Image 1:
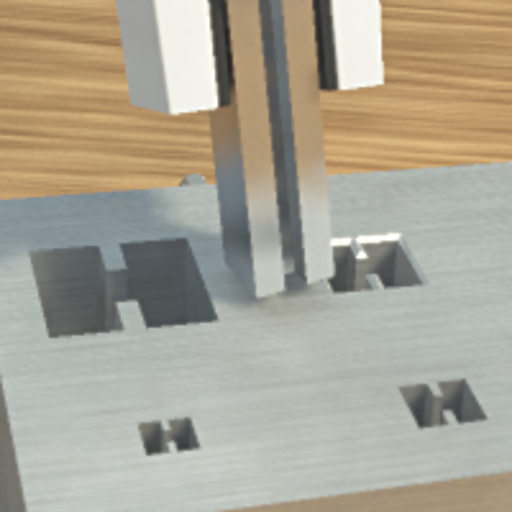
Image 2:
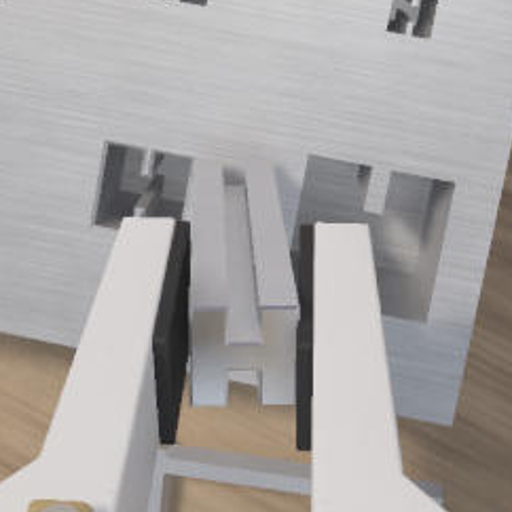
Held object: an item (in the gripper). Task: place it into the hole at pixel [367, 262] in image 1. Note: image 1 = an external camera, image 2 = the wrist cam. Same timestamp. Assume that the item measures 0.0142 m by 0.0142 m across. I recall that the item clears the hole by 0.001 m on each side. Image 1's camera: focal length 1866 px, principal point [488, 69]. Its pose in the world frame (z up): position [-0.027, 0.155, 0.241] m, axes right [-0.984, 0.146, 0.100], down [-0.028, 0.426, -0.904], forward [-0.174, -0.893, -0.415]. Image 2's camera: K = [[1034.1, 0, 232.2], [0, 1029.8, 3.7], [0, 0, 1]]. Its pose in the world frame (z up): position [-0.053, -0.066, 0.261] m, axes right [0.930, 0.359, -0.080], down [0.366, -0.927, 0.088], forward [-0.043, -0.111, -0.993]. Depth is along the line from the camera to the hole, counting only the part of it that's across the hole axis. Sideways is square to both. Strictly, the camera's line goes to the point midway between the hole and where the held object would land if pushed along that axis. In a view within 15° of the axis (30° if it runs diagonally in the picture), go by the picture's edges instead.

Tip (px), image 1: [279, 271]
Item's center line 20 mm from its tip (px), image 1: [269, 165]
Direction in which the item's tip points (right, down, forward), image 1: [0.04, 0.92, 0.39]
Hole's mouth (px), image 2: [142, 194]
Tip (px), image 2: [232, 195]
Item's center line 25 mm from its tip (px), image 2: [236, 251]
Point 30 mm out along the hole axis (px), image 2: [111, 244]
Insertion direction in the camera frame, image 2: [0.08, -0.09, 0.99]
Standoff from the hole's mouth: 2.4 mm
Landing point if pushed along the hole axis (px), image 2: [233, 191]
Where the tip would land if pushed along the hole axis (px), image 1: [278, 283]
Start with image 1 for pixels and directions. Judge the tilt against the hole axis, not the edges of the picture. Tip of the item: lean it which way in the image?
Left
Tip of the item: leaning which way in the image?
Right
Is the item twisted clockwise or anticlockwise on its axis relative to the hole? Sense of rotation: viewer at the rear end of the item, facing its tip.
Anticlockwise
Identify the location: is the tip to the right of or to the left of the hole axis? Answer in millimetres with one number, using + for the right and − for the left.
-15.0
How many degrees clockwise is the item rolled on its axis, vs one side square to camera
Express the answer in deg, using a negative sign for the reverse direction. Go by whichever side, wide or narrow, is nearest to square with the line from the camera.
-20.8
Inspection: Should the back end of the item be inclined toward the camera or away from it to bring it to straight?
The back end should be inclined 2.2° toward the camera.
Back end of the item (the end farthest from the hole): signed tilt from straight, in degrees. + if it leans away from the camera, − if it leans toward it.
2.2°
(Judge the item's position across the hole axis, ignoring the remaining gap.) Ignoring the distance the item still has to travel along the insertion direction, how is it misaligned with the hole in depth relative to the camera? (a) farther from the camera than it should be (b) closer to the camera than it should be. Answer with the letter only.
b
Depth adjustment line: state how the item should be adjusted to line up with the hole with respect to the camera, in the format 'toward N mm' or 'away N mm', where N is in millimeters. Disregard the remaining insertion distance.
away 8.7 mm
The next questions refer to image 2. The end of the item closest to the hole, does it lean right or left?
It leans left.
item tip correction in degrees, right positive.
7.8
